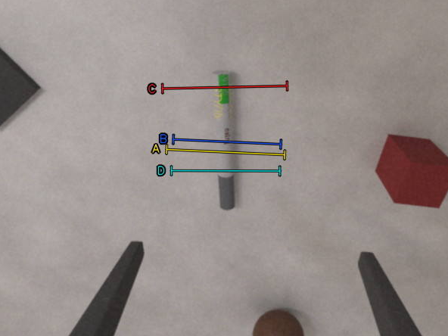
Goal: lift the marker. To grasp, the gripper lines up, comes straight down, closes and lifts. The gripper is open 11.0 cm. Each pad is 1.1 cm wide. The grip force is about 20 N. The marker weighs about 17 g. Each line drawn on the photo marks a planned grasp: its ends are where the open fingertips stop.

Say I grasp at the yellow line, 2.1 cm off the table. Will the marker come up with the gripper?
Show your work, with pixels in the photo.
Open fingertips: (166, 149) and (284, 154)
Way in: clear.
Between the pads: nothing. They close 0.5 cm short of it.
Answer: No
